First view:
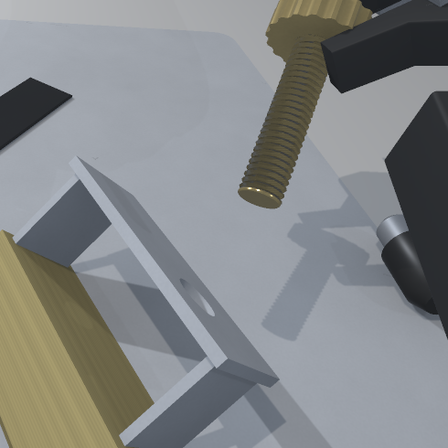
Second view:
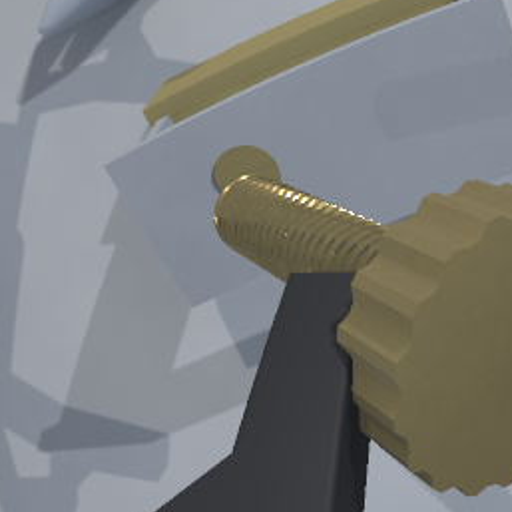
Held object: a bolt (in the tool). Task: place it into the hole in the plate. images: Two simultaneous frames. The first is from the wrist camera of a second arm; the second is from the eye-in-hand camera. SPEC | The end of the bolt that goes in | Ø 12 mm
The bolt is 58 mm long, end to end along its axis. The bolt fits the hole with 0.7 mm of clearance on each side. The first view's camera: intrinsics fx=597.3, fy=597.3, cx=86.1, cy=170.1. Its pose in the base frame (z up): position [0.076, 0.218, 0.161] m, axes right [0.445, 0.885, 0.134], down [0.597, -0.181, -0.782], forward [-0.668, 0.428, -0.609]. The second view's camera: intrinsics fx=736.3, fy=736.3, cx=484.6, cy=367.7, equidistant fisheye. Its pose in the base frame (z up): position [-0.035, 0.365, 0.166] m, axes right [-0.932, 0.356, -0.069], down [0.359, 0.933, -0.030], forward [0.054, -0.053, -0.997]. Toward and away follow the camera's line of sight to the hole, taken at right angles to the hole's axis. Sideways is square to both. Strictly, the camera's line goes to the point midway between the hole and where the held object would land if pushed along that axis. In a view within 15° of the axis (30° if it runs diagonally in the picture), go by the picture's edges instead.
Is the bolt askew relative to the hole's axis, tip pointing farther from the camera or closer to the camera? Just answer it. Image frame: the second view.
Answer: Farther

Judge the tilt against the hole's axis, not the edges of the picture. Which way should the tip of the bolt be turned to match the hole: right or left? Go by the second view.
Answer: Right

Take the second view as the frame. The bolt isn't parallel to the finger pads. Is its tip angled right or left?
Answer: Left

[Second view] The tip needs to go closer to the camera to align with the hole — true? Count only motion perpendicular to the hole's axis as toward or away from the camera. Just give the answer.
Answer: No

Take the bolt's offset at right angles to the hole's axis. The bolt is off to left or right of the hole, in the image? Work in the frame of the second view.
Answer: Right

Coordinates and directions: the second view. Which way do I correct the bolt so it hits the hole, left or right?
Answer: left
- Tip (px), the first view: (258, 199)
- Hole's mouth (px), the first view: (197, 297)
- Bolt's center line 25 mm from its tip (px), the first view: (288, 118)
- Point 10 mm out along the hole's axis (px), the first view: (224, 272)
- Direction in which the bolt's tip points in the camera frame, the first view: [-0.40, 0.88, -0.26]
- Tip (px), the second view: (248, 211)
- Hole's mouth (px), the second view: (245, 178)
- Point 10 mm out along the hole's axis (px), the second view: (240, 199)
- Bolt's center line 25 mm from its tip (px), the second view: (333, 256)
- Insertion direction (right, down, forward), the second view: [-0.19, -0.60, 0.78]
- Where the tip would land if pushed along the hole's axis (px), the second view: (263, 143)
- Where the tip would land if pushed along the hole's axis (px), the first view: (176, 276)
